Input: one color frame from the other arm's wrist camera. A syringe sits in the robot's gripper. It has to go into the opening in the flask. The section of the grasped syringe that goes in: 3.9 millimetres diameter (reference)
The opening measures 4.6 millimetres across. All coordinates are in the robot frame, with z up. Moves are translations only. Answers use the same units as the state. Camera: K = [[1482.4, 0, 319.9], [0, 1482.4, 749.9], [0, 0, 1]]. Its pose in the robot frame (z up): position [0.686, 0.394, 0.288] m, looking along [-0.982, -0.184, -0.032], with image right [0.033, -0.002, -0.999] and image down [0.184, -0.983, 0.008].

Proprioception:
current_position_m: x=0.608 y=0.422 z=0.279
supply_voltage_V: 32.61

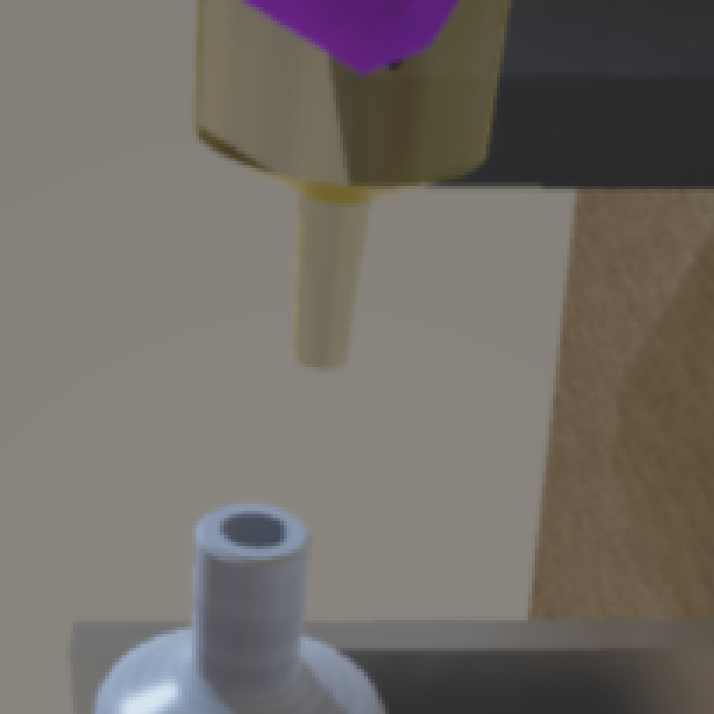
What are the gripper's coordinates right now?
x=0.608 y=0.422 z=0.279
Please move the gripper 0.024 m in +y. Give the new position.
x=0.608 y=0.446 z=0.279
